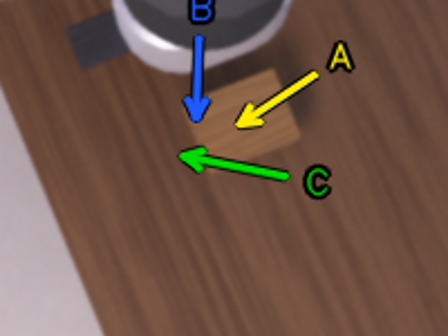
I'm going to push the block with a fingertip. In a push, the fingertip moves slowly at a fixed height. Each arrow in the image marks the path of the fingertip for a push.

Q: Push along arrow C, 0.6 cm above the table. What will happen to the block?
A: It slides, and turns clockwise by about 25° (seen from above).
